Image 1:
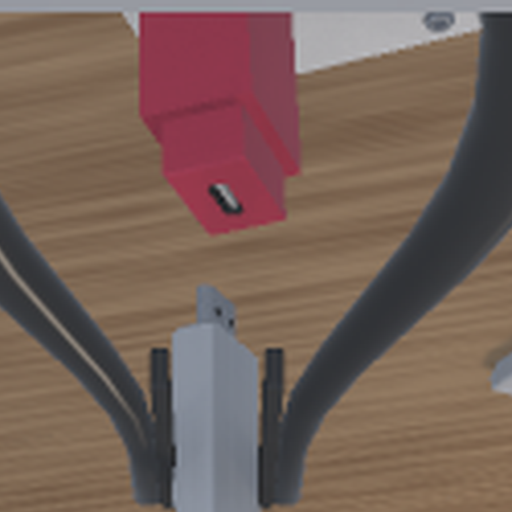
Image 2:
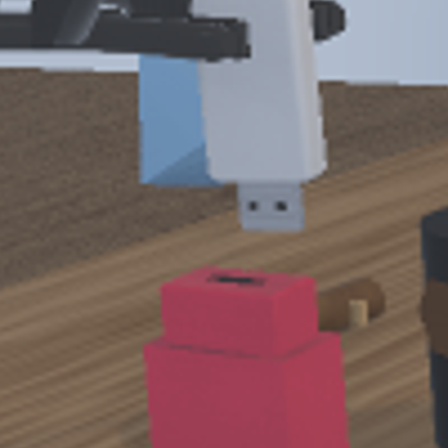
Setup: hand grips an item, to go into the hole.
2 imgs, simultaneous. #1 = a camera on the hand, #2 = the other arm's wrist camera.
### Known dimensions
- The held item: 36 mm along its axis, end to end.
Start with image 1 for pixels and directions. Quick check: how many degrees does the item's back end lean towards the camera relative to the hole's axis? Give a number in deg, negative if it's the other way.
0
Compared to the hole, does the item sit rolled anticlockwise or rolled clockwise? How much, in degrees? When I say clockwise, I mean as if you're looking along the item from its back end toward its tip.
8° anticlockwise
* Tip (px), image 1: (216, 296)
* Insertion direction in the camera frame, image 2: [0.10, 0.99, 0.10]
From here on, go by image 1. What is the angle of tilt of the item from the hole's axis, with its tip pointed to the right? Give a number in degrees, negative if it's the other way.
2
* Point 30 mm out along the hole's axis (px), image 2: (218, 56)
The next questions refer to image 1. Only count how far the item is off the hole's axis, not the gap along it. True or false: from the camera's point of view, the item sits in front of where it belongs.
False
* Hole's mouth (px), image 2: (236, 280)
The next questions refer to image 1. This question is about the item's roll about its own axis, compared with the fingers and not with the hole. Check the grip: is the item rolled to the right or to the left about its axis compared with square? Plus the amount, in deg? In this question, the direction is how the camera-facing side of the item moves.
28° left
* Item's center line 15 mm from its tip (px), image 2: (261, 113)
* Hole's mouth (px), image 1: (225, 200)
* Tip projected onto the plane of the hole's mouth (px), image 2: (278, 295)
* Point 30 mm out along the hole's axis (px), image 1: (234, 412)
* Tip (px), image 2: (273, 229)
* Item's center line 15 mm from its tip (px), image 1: (216, 399)
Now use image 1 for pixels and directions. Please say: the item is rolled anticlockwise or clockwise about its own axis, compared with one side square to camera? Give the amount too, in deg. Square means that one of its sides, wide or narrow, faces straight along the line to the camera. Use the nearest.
Hard to tell from this view: probably between 6° anticlockwise and 35° anticlockwise. I'd look again from closer, or from another side.
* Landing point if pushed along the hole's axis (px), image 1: (214, 239)
